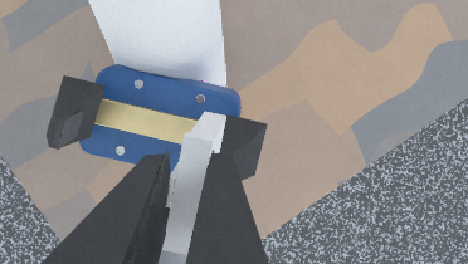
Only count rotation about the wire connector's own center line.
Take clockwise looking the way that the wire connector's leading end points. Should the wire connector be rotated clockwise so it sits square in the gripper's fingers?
no

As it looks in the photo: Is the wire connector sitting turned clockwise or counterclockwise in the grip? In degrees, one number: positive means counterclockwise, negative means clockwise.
-11.7
